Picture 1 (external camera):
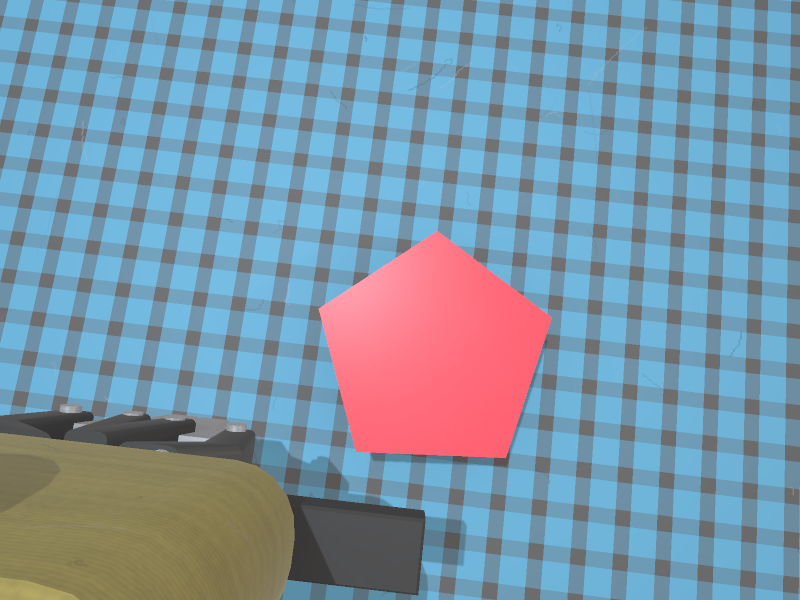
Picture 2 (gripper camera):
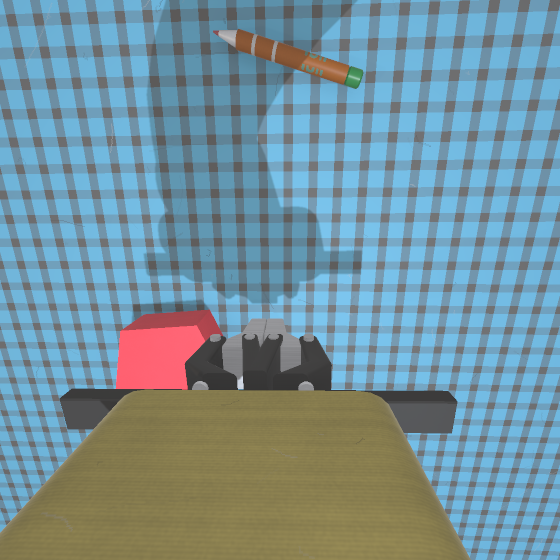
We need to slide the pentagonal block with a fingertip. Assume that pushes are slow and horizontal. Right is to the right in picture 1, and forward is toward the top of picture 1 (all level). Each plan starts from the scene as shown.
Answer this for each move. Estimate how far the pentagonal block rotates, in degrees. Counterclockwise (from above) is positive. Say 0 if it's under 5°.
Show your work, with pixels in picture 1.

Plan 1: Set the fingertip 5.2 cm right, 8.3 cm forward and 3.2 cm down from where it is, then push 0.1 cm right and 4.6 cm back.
Center of mass: [431, 352]
Path: [380, 211] to [381, 331]
Looking along the push, its line passes 1.8 cm right of the center of mass.
Pushing on the right turns it counterclockwise.
Answer: 19

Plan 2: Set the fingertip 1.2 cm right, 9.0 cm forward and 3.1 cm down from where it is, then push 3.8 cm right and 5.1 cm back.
Center of mass: [431, 352]
Path: [274, 194] to [373, 328]
Looking along the push, its line passes 1.2 cm right of the center of mass.
Pushing on the right turns it counterclockwise.
Answer: 15
